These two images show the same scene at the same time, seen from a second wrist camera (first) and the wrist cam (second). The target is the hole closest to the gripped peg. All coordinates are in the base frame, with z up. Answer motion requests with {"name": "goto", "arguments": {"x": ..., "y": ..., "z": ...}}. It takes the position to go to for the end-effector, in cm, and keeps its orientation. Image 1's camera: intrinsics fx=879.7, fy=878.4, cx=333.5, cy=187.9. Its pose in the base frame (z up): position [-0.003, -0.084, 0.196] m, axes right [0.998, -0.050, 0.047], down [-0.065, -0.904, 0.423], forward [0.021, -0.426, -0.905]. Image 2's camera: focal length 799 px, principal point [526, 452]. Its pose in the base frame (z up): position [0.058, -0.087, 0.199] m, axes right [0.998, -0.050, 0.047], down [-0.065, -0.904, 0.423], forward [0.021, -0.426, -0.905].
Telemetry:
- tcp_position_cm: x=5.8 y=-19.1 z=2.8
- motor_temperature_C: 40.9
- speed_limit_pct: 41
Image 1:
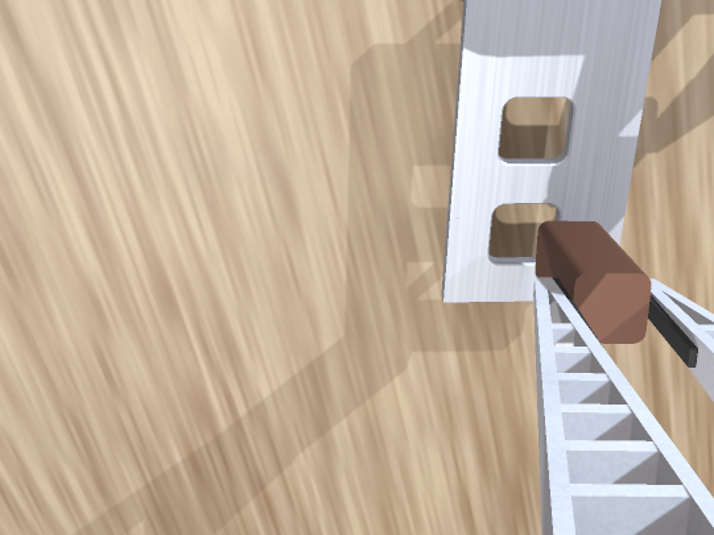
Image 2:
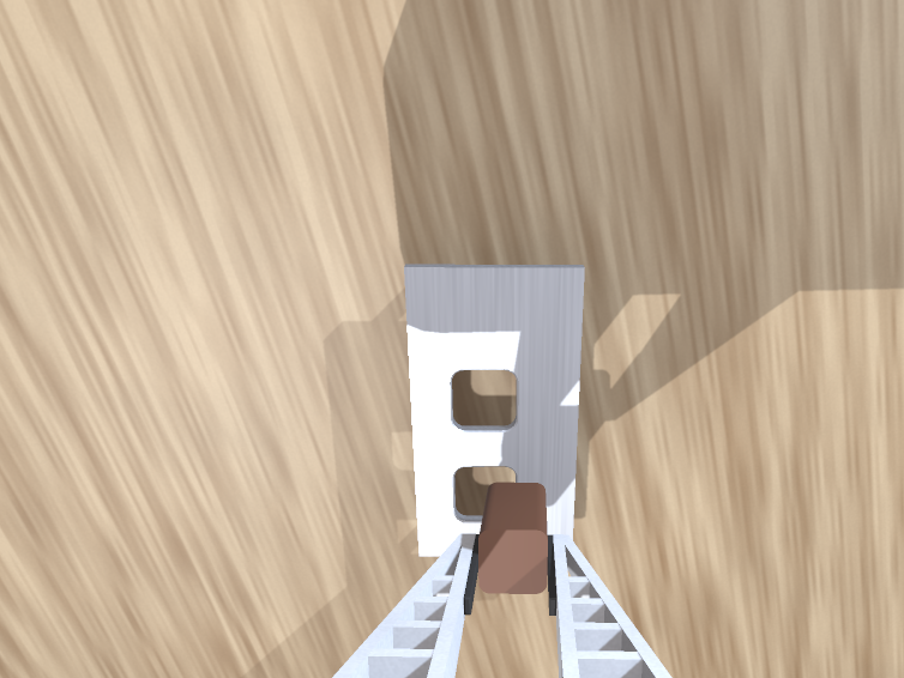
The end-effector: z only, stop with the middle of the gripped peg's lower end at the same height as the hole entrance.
{"name": "goto", "arguments": {"x": 5.8, "y": -19.1, "z": 1.8}}
